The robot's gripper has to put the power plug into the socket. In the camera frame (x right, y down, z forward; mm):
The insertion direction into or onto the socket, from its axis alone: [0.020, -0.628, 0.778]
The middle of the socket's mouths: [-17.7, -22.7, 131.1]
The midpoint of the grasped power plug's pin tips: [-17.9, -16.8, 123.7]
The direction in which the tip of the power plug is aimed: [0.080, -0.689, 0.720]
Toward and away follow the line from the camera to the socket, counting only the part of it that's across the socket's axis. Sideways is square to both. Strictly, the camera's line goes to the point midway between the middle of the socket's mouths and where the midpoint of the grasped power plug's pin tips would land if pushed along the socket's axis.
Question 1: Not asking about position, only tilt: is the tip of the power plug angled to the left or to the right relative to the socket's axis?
right
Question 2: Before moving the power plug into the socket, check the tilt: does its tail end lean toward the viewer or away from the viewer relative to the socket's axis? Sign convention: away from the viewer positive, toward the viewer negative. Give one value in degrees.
+5.6
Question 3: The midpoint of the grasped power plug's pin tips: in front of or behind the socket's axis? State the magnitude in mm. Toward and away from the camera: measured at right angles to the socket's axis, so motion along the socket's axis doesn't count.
0.0 mm
